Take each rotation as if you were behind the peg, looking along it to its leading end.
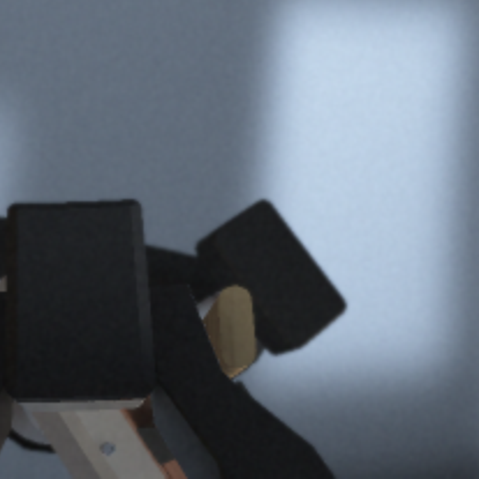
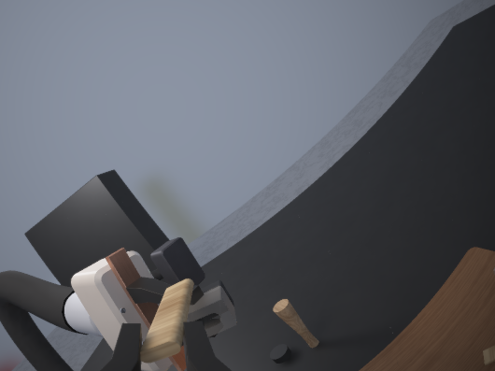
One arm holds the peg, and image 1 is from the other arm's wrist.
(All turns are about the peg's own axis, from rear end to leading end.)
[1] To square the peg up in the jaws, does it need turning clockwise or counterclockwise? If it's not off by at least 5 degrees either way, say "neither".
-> Clockwise
